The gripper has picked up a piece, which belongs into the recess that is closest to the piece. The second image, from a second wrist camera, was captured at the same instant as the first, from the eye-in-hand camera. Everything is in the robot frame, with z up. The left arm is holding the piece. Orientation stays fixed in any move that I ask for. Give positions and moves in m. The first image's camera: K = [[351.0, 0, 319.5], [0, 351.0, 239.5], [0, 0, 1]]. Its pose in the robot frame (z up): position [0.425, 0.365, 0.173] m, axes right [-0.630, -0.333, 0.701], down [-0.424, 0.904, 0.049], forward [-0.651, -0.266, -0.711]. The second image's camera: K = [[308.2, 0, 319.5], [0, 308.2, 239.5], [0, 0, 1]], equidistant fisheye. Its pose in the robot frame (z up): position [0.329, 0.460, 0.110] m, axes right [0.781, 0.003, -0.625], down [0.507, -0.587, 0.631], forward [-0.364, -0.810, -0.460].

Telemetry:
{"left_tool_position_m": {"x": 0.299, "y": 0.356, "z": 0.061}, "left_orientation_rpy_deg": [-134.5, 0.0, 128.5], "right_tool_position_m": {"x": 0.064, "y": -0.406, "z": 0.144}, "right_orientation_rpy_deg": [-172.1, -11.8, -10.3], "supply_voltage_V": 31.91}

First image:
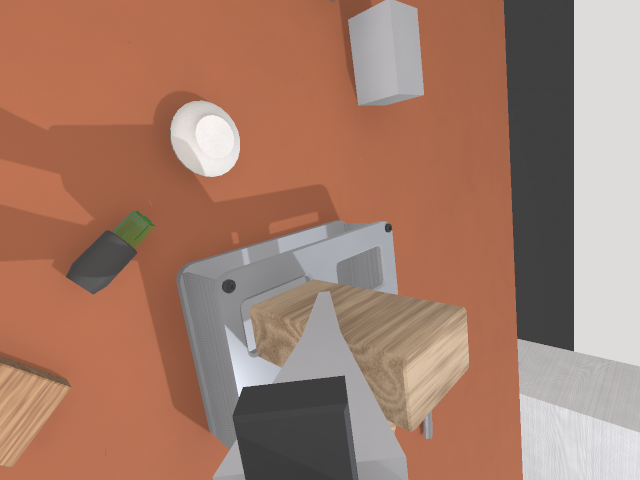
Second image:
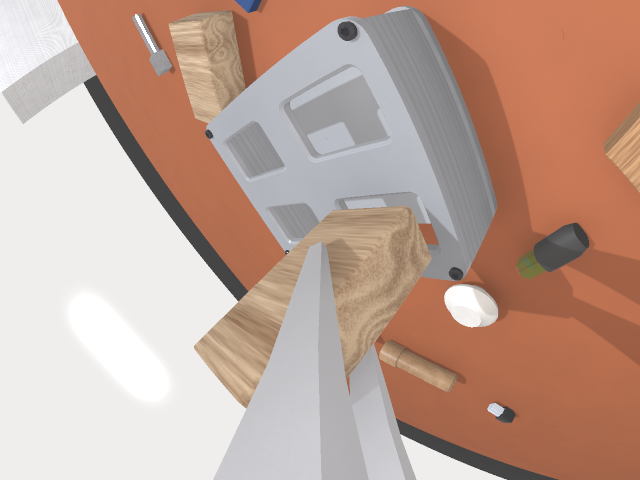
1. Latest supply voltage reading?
31.91 V
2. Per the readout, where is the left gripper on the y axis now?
0.356 m
